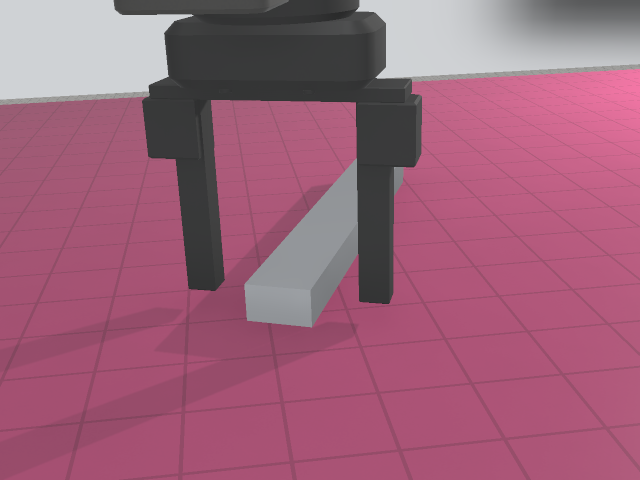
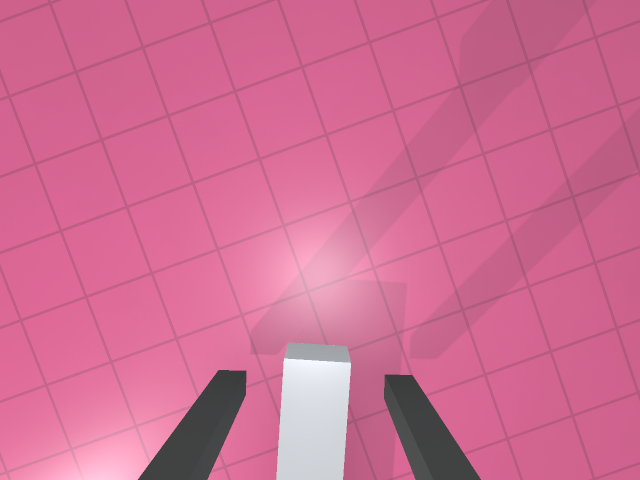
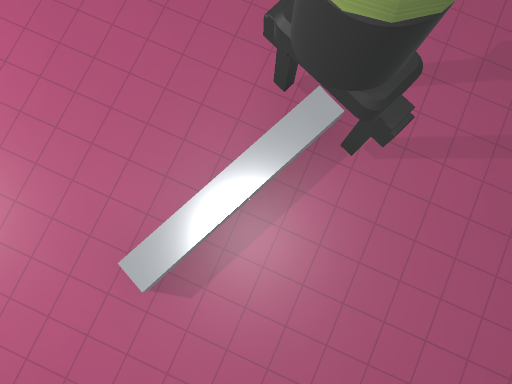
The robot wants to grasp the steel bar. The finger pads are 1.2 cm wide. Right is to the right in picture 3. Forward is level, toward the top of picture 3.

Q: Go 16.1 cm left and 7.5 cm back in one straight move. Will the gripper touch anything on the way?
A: Yes
